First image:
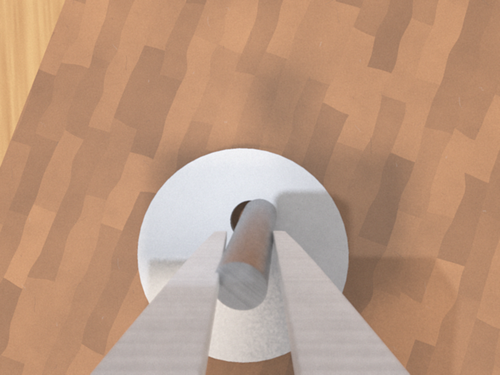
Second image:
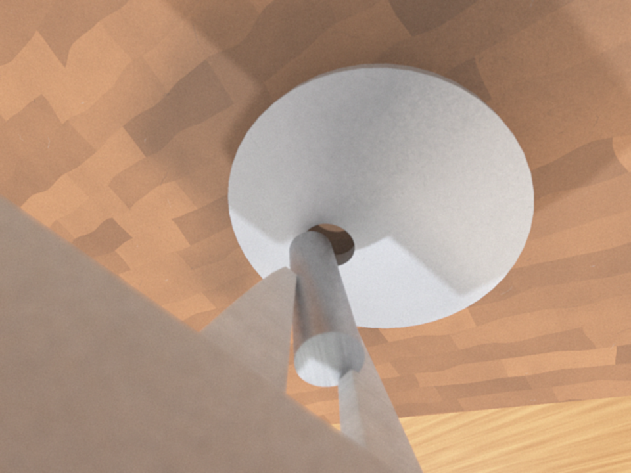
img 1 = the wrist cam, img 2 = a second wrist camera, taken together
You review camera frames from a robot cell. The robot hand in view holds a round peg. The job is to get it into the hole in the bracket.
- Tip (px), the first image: [260, 214]
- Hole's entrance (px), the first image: [250, 220]
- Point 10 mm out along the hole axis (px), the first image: [249, 222]
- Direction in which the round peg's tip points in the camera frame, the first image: [0.14, -0.28, 0.95]
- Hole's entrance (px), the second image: [328, 246]
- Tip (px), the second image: [310, 251]
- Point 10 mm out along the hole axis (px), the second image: [323, 261]
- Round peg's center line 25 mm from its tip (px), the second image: [316, 285]
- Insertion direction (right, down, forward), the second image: [0.20, -0.56, 0.80]
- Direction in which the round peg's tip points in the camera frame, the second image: [-0.09, -0.41, 0.91]
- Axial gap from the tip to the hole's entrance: 5.3 mm
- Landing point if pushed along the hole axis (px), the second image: [313, 243]
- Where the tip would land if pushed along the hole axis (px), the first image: [260, 214]

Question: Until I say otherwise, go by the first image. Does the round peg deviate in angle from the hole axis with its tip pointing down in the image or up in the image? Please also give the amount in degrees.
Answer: 19 degrees up

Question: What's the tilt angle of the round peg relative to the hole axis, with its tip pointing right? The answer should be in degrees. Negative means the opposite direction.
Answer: 6

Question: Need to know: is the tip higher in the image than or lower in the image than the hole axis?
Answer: Higher

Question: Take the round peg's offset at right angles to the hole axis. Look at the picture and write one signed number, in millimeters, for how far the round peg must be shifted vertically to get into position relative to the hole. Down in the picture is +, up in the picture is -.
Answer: +3.4 mm
